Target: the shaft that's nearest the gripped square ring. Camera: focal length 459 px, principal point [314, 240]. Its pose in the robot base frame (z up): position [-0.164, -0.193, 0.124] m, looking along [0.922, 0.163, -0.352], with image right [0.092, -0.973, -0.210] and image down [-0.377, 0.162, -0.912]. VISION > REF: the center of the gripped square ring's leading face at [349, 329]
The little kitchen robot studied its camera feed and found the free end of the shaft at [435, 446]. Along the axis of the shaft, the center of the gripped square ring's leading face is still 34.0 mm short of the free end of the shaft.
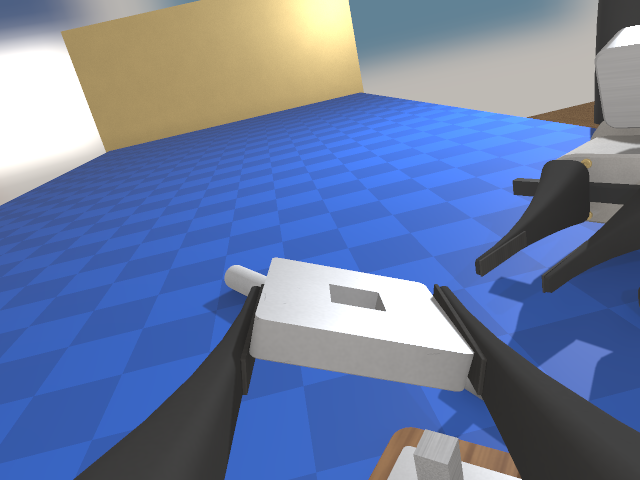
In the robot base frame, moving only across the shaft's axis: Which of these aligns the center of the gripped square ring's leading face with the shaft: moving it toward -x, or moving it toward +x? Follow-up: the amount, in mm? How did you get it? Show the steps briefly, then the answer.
Move to the right ≈ 14.2 mm, along [0.06, -1.00, 0.00]
Move further from the camera ≈ -1.7 mm, along [1.00, 0.06, 0.00]
x: 14.2 × 0.06 + -1.7 × 1.0 = -0.8 mm
Answer: 0.8 mm -x

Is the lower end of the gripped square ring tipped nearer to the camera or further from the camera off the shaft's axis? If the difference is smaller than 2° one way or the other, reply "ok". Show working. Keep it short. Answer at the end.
If it were straight, the gripped square ring would be seen about 58° from end-on
It's seen about 67° from end-on
Its tail end leans 67 - 58 = 9° further from the camera, so its lower end points nearer to the camera
Answer: Nearer

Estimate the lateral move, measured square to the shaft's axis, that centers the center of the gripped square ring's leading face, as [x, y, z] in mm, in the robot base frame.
[-0.9, -14.3, 0.0]

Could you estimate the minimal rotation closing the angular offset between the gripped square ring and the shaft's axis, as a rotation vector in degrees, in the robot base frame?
[-22, -10, 0]

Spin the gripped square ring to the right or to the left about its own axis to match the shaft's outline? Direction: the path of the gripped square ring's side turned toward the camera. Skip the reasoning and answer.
Left

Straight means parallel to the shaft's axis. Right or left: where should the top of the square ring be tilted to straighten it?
left

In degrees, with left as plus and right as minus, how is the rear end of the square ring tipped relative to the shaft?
-22°

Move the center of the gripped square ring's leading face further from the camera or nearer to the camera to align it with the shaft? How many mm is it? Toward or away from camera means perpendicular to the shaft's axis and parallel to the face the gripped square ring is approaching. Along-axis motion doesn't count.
1.7 mm nearer

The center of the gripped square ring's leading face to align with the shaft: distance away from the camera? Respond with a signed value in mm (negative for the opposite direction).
-1.7

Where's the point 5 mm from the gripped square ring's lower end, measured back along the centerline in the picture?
[353, 308]

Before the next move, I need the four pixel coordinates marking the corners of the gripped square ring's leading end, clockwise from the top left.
[268, 284], [416, 310], [466, 394], [247, 358]

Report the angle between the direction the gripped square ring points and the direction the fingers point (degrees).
94

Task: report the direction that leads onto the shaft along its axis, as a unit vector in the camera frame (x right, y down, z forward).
[0.21, 0.91, 0.35]

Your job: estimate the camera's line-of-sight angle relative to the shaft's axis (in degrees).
44

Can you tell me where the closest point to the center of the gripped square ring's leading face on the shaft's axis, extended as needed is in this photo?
[416, 322]

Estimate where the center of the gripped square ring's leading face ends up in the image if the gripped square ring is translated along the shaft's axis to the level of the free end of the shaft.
[375, 448]

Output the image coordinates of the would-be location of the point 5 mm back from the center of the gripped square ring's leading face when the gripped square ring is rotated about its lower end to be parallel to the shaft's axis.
[344, 309]
